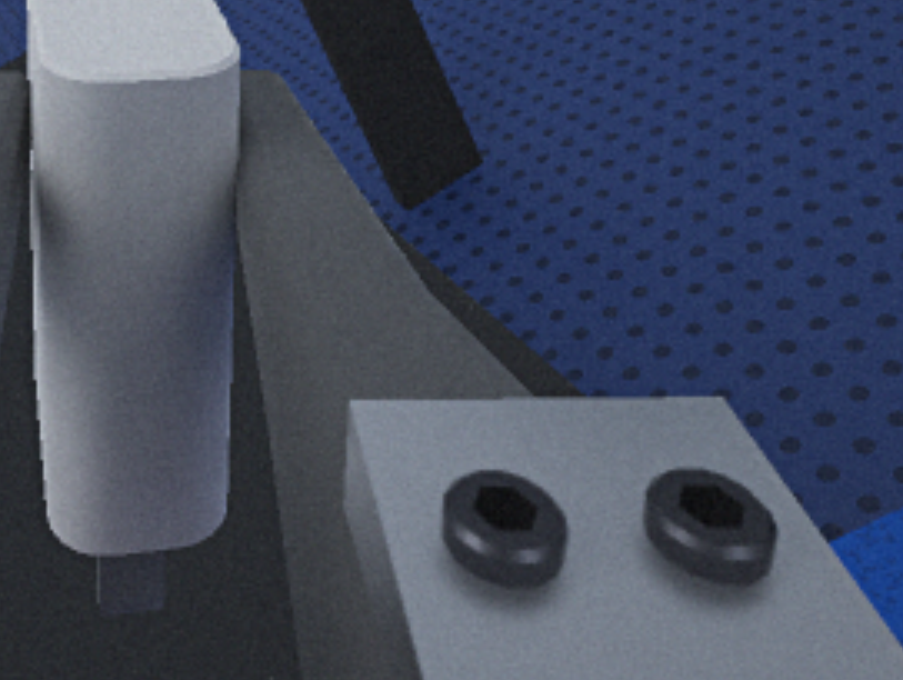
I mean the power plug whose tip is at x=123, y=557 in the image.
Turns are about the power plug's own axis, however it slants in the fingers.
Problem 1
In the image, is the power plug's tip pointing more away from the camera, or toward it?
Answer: away
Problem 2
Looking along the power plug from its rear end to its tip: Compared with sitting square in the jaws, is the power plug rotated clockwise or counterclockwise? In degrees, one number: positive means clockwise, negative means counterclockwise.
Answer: -7
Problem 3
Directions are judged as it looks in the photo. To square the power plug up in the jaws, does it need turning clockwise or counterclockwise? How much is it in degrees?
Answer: clockwise, 7°
